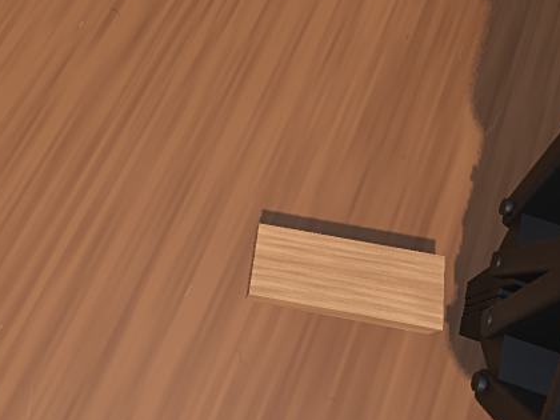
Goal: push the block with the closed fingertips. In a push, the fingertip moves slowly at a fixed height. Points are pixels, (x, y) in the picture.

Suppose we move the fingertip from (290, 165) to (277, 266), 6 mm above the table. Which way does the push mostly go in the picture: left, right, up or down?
down

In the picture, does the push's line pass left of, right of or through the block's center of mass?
Left of it

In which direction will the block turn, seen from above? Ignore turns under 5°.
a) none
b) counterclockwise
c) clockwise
b
